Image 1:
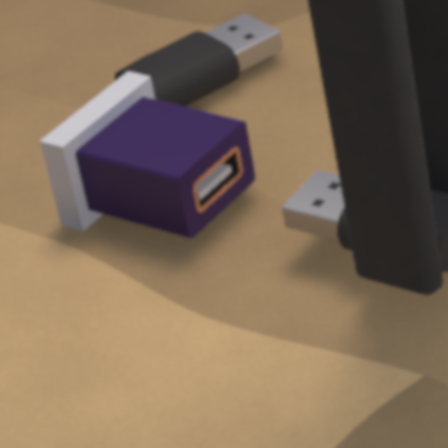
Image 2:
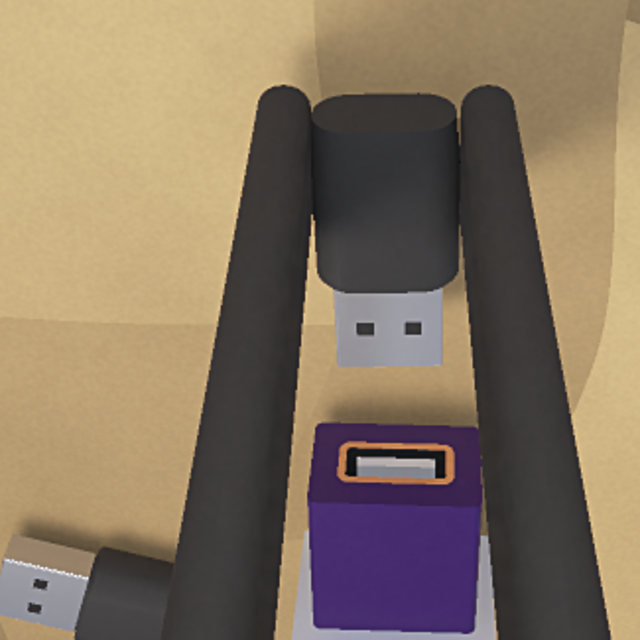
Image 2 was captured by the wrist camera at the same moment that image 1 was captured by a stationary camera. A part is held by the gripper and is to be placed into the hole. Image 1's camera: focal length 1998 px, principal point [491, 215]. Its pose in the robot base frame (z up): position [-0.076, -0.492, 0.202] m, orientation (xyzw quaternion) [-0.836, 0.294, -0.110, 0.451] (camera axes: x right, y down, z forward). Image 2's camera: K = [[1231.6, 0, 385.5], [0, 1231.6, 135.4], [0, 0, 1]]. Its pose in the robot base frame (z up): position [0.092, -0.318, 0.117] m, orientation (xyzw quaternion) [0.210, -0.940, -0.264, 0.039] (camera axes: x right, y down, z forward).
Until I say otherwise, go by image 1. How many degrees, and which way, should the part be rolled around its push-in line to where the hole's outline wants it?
2° clockwise.

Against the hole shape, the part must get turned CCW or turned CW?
CW

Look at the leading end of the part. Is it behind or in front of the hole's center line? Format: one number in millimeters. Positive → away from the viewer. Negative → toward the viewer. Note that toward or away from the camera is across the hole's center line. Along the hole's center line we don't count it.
0.6

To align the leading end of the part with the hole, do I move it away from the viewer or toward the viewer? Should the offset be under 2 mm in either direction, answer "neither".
neither

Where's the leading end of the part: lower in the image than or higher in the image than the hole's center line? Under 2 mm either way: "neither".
neither

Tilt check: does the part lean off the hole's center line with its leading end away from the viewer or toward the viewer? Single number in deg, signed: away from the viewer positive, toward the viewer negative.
-1
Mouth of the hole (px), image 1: [218, 179]
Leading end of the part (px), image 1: [300, 198]
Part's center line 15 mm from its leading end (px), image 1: [374, 215]
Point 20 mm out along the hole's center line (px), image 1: [311, 203]
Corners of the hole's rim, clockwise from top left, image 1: [195, 186], [235, 150], [239, 172], [200, 208]
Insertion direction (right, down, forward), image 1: [-0.87, -0.22, 0.44]
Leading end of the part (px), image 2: [390, 354]
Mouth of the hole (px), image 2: [396, 463]
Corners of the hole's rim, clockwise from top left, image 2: [347, 447], [446, 450], [446, 479], [344, 476]
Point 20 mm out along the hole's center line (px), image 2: [396, 336]
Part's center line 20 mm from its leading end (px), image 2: [386, 210]
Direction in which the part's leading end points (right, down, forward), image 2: [0.02, 0.86, 0.51]
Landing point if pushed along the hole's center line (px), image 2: [389, 462]
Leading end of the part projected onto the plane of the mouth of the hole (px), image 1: [220, 177]
